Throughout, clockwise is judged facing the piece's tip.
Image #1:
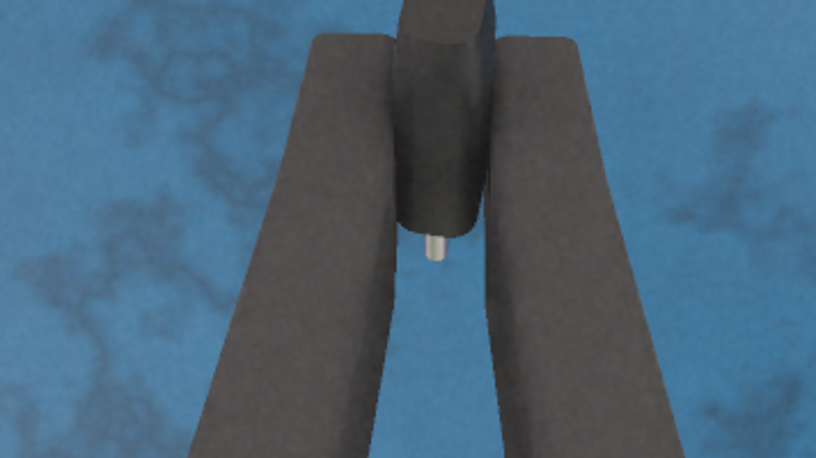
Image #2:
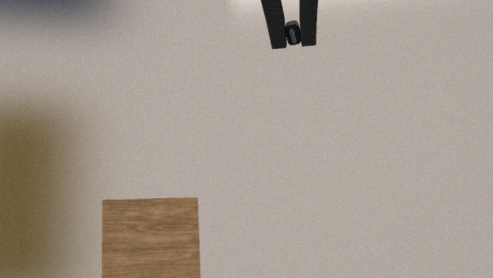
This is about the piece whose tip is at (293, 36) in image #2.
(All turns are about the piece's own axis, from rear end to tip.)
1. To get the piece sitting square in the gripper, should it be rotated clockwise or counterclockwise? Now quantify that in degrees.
clockwise, 9.4 deg
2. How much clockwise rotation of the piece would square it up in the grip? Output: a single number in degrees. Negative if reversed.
9.4
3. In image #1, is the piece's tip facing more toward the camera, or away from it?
away
